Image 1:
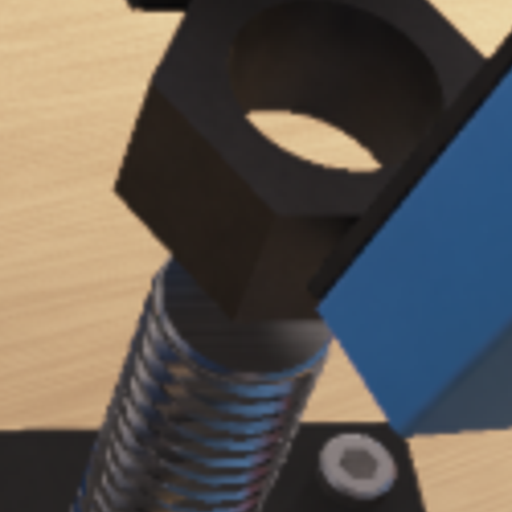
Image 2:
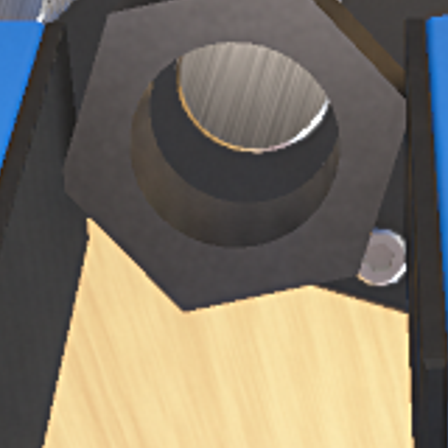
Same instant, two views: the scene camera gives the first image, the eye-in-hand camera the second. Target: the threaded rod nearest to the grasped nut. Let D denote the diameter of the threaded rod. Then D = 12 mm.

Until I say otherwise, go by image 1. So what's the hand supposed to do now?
It's lined up and straight, so guide it straight on.
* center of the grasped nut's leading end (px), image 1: (292, 194)
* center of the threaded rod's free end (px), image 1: (247, 302)
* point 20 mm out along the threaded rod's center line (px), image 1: (330, 90)
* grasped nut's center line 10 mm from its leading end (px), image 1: (335, 85)
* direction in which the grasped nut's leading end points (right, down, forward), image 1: [-0.28, 0.67, 0.69]
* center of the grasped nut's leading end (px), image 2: (245, 109)
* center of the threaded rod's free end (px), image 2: (254, 76)
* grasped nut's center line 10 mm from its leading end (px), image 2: (235, 145)
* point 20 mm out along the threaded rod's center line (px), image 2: (236, 140)
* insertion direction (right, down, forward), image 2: [0.00, -0.15, 0.99]
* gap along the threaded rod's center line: 1.0 cm
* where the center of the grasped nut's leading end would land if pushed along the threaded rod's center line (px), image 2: (255, 78)
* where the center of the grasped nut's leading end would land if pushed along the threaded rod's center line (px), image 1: (249, 301)
